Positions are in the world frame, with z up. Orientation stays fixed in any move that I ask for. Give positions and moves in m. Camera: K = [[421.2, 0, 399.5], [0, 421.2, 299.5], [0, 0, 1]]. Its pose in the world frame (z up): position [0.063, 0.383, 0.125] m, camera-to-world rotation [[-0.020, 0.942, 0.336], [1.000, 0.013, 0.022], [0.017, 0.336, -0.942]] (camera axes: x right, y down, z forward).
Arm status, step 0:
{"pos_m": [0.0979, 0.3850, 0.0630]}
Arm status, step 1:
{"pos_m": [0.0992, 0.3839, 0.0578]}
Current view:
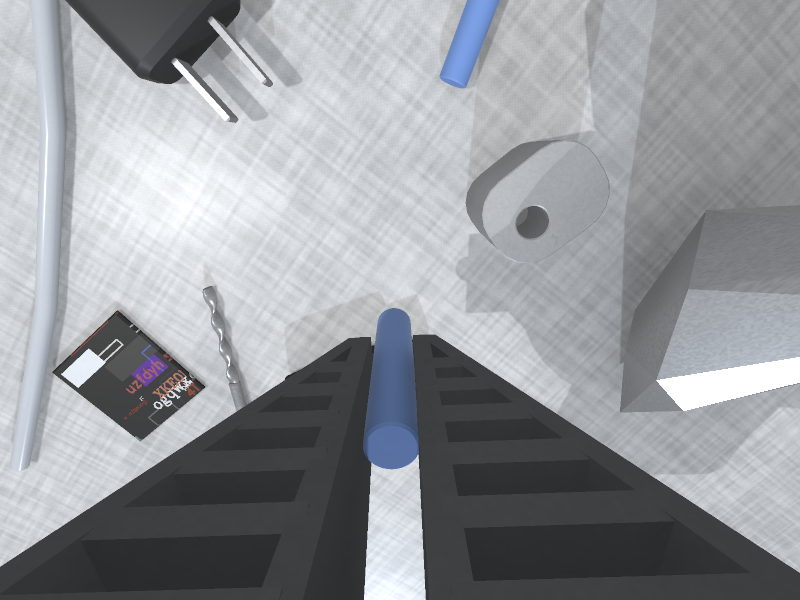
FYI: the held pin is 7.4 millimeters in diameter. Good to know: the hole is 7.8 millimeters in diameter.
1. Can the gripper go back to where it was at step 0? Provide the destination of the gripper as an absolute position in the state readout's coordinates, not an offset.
[0.0979, 0.3850, 0.0630]
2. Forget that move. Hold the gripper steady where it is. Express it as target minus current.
[0.0000, 0.0000, 0.0000]
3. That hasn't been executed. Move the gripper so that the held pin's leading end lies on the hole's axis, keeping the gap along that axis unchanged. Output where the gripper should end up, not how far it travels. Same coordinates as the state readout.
[0.0783, 0.4165, 0.0578]
